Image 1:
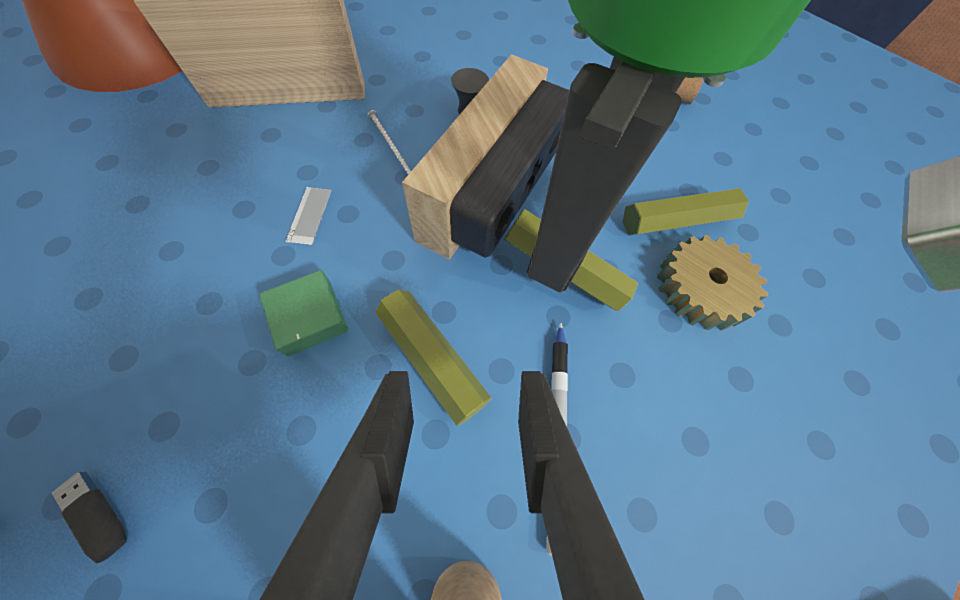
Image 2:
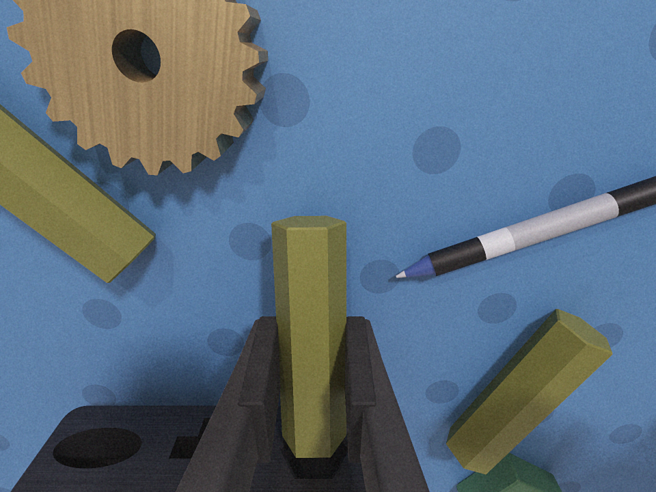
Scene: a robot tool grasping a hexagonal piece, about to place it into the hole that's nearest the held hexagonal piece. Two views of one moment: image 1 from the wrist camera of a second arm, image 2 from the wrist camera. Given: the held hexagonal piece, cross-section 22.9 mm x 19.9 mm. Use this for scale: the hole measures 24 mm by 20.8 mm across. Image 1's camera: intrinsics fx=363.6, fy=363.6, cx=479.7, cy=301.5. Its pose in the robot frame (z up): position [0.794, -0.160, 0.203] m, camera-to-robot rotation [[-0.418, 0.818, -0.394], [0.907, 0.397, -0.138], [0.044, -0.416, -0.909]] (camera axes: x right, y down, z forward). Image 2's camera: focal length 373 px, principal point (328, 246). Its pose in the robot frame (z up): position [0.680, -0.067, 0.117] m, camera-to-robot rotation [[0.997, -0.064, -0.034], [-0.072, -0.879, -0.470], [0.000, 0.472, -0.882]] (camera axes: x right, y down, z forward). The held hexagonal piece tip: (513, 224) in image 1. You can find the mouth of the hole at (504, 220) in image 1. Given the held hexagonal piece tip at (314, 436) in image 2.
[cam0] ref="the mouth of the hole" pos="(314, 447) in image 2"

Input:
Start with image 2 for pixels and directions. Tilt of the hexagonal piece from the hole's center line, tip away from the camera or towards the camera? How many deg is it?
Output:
14° towards
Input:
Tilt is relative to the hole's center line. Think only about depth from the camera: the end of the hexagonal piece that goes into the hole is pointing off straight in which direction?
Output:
Toward the camera
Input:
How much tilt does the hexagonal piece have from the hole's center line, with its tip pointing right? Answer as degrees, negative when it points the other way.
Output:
0
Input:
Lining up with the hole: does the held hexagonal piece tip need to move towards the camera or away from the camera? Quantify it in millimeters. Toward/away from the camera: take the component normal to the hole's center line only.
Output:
0 mm
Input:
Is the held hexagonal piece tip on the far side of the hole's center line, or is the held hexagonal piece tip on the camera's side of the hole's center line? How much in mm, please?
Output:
0 mm
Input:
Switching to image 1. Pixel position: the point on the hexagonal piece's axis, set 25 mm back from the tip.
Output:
(549, 247)
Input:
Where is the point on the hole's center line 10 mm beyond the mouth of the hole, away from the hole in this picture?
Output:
(519, 227)
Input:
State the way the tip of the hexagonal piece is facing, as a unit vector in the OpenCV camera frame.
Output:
[-0.85, -0.53, -0.06]
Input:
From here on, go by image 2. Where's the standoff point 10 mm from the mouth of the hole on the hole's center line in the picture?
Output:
(314, 429)
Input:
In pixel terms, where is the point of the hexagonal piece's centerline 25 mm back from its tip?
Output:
(312, 375)
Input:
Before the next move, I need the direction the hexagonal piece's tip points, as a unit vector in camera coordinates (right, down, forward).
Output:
[0.01, 0.97, 0.25]
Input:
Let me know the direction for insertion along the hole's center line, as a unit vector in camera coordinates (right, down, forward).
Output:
[0.00, 0.88, 0.47]
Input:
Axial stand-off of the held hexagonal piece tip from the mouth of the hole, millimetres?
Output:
6 mm
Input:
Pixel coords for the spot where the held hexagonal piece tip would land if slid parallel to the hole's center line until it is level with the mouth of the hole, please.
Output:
(314, 447)
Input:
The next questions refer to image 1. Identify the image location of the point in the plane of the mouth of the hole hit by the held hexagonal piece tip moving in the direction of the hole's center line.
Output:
(504, 220)
